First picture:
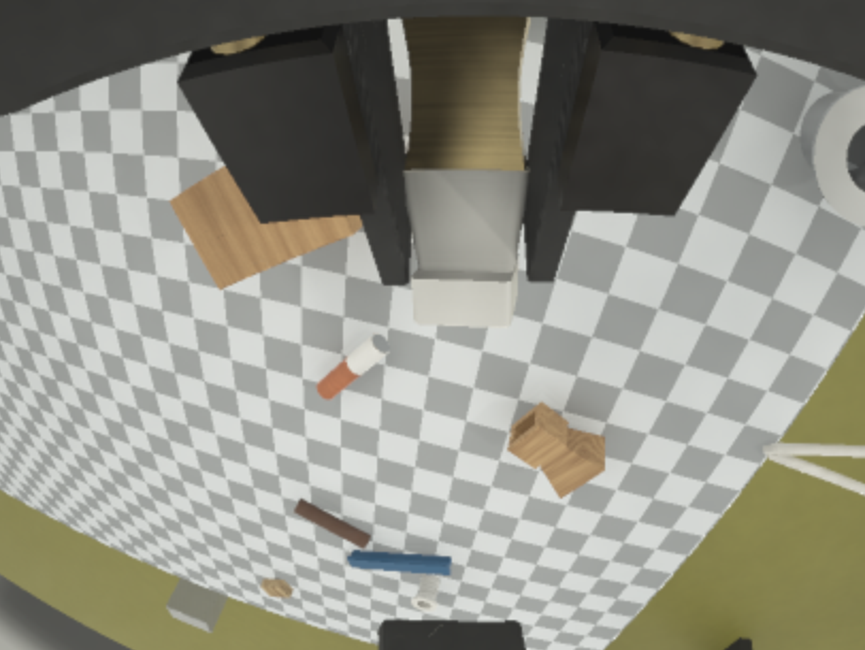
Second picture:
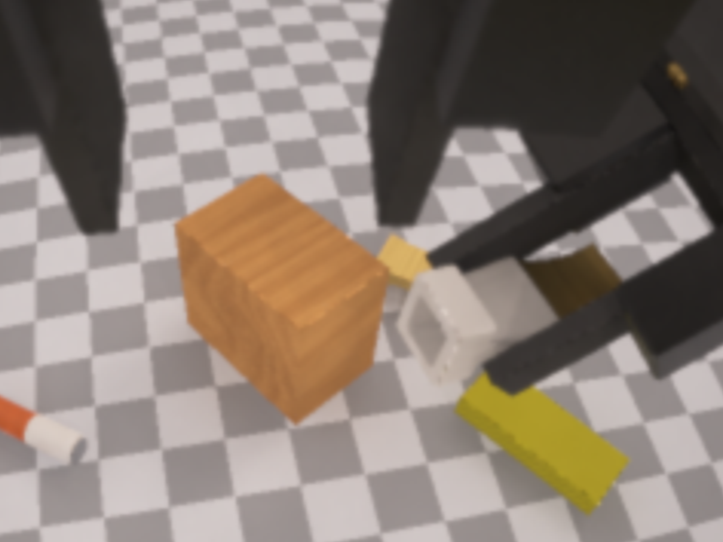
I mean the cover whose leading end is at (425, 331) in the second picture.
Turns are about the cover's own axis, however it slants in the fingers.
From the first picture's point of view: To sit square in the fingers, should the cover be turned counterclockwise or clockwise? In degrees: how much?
Counterclockwise, 10 degrees
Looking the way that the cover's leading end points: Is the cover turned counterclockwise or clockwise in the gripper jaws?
Clockwise
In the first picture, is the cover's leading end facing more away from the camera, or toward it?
Away
